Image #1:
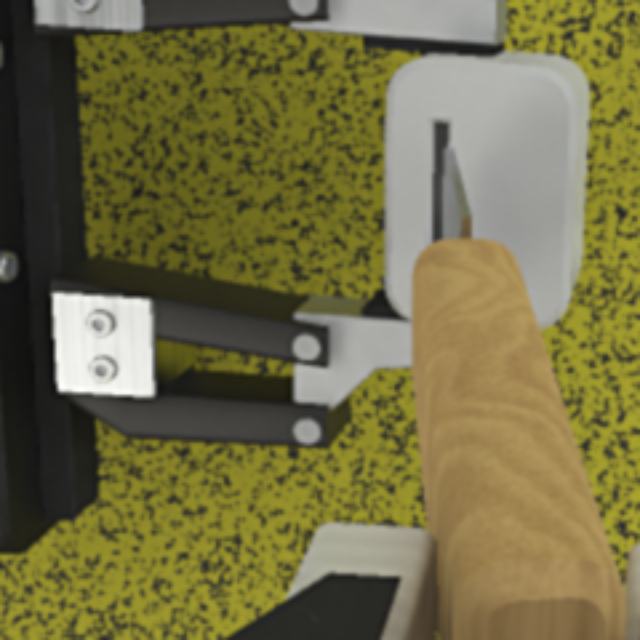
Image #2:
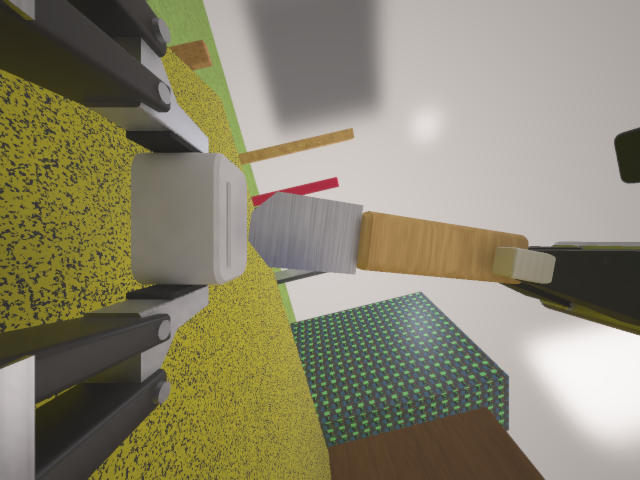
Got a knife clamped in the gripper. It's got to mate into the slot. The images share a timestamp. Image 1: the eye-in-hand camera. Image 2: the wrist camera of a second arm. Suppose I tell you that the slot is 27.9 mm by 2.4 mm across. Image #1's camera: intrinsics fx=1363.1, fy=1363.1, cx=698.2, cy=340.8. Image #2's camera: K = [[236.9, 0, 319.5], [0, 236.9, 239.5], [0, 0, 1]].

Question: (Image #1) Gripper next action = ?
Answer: Tilt the knife's rear end 12.8° left and 7.5° up in the image, pivoting on its leading end. Shift the knife 2.0 mm left. Then push it straight in.
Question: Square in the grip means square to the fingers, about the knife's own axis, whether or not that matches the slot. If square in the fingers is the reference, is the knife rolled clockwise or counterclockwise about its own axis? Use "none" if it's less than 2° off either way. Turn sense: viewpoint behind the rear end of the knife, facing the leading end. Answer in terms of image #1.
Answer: none
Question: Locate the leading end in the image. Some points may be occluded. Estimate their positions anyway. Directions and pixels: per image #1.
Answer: [444, 218]
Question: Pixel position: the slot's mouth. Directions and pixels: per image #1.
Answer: [438, 210]
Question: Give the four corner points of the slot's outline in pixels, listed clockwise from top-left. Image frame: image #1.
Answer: [432, 121], [448, 123], [444, 296], [429, 295]
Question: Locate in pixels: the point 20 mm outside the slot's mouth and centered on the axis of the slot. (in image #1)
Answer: [414, 235]
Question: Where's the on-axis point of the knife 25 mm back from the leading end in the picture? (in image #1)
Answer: [455, 275]
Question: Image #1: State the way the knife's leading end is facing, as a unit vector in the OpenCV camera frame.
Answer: [-0.23, -0.39, 0.89]
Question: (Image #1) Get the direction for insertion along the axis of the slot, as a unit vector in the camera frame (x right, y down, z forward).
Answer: [-0.01, -0.27, 0.96]
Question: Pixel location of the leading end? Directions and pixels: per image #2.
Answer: [249, 226]
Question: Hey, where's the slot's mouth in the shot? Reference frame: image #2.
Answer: [228, 226]
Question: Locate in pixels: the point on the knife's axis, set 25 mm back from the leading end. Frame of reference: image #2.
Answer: [319, 234]
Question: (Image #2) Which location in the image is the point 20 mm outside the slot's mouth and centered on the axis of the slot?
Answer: [288, 226]
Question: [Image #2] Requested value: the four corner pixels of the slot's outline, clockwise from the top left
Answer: [227, 183], [230, 185], [230, 267], [227, 267]
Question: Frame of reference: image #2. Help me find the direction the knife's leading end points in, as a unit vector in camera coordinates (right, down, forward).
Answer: [-0.97, -0.11, -0.24]
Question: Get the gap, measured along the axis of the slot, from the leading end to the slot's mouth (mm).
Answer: 6.5 mm
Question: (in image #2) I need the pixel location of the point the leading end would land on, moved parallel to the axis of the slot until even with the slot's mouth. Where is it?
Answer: [231, 226]
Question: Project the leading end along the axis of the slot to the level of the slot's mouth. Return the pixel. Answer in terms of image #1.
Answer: [451, 211]
